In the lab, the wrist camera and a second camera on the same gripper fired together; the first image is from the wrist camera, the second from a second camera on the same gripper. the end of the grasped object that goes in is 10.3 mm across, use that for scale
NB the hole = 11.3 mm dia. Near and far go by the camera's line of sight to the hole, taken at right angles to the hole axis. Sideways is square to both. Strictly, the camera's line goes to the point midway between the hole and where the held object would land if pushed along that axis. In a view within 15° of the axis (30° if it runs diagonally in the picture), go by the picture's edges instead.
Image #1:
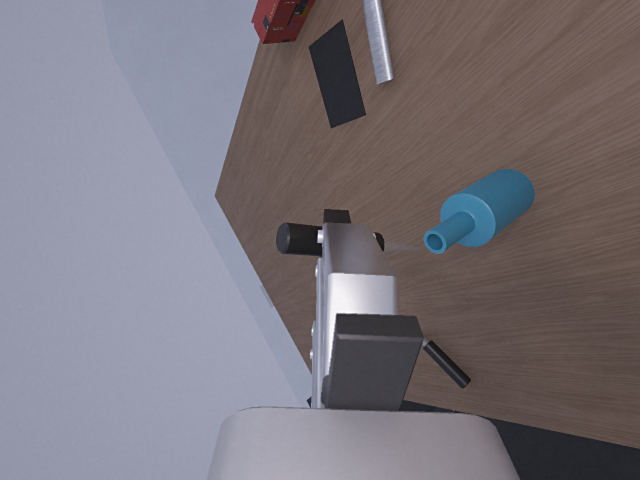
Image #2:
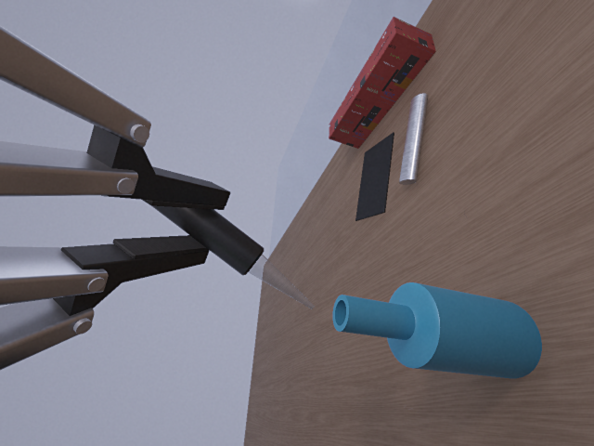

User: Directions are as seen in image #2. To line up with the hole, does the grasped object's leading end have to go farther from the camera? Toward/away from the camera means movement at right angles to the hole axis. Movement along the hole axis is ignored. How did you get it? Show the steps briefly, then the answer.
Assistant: Image #2: tip at [313, 307], hole at [340, 312]
Image #1: tip at [418, 249], hole at [434, 242]
Let g be the gap along the axis, d the offset away from image #2's camera, and s the offset downward in image #2
s ≈ -0.4 mm
In image #2 it looks 12.4 mm out along the axis: 0.9 g + 0.44 d = 12.4
In image #1 it looks -2.0 mm across the axis (down is positive): -0.46 d + 0.89 s = -2.0
Solving: g = 12.0 mm, d = 3.6 mm
=> no

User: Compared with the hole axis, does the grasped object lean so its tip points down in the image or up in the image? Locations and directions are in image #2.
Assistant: down

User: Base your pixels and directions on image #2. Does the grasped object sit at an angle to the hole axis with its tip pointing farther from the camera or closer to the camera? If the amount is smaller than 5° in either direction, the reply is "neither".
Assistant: neither
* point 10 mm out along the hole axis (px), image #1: [425, 248]
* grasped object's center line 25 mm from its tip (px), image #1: [387, 246]
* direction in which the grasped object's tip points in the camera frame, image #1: [0.87, 0.07, 0.49]
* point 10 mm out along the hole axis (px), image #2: [320, 309]
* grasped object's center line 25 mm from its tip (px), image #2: [269, 274]
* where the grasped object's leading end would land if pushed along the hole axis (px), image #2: [337, 311]
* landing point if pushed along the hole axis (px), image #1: [429, 241]

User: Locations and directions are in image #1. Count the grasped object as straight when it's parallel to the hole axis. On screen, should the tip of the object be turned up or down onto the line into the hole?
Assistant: up

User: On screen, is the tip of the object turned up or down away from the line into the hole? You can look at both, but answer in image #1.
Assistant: down
